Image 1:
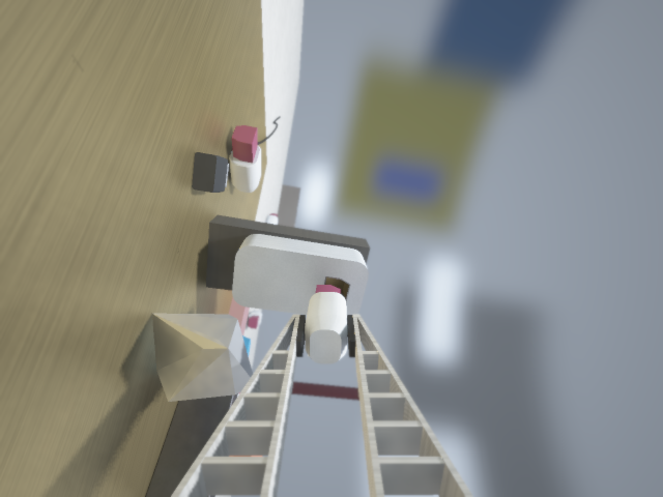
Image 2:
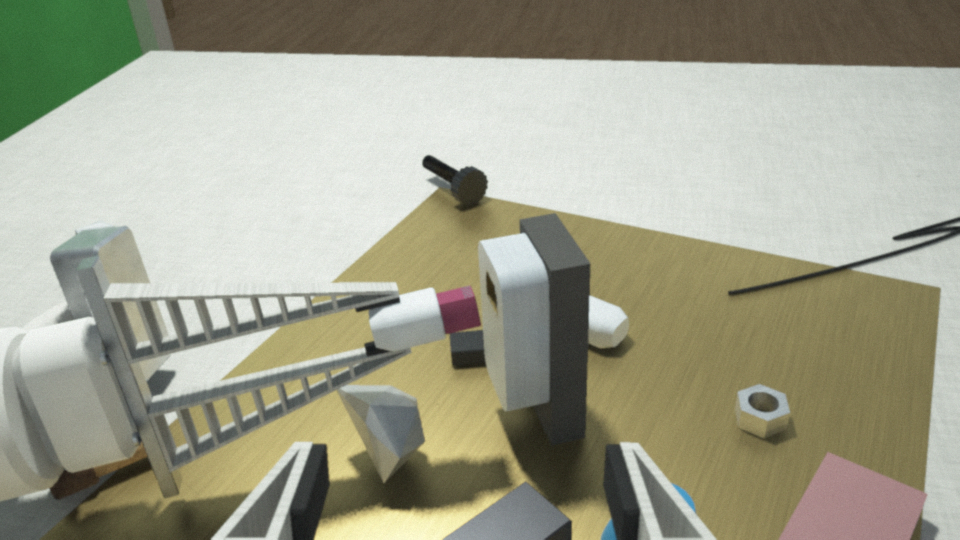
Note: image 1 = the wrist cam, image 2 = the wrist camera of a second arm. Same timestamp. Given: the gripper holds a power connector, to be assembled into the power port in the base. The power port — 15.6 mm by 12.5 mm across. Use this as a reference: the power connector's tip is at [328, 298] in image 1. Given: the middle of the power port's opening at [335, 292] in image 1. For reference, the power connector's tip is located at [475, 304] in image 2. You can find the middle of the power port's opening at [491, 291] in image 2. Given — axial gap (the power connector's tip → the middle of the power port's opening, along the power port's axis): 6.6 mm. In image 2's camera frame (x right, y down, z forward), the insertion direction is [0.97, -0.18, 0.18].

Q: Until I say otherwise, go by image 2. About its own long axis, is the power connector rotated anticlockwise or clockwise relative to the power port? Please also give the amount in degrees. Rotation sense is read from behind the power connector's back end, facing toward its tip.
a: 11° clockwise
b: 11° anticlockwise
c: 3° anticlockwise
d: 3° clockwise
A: b

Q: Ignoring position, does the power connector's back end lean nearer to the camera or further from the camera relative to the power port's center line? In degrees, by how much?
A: 6° further

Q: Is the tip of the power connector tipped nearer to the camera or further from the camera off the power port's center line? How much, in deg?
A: 6° nearer

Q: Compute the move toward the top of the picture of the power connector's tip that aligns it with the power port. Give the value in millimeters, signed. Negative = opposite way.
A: 3

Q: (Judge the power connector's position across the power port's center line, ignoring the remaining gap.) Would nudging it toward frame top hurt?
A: No

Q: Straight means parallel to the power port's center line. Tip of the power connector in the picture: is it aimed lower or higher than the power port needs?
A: higher

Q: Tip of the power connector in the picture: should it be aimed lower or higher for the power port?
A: lower

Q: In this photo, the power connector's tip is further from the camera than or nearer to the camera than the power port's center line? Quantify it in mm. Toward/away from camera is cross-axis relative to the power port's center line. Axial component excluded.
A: 2 mm further

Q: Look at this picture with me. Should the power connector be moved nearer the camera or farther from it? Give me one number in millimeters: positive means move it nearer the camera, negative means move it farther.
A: +2 mm
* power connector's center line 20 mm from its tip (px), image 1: [327, 319]
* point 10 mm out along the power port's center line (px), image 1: [337, 302]
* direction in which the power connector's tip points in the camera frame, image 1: [0.02, -0.30, 0.95]
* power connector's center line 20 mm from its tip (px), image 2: [424, 316]
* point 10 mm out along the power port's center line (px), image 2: [466, 296]
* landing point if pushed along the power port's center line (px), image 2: [492, 300]
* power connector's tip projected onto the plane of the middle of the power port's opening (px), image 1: [327, 291]
